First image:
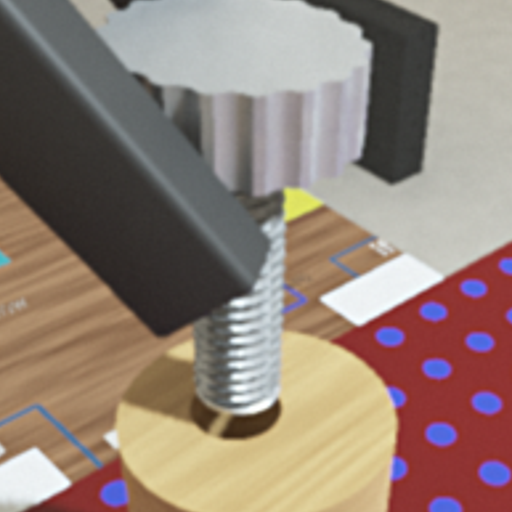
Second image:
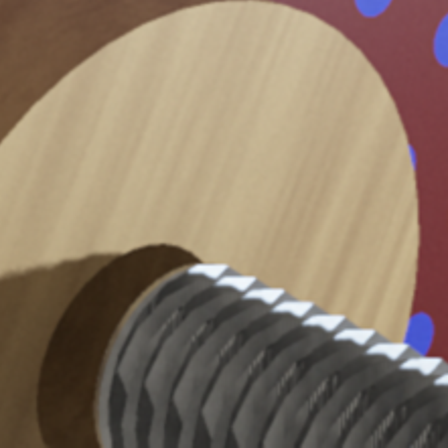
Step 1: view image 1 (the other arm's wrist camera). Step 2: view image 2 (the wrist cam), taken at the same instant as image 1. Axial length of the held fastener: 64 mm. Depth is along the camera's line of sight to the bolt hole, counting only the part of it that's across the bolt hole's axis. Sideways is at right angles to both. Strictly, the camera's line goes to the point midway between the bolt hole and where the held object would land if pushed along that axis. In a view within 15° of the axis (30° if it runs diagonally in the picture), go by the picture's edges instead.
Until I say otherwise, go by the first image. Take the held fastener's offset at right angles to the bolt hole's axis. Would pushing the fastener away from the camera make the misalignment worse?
Yes
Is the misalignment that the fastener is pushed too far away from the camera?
Yes
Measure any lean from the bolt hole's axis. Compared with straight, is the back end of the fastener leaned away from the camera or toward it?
Away from the camera
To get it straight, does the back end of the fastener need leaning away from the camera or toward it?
Toward the camera
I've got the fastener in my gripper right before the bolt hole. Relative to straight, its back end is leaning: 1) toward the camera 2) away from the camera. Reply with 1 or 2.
2
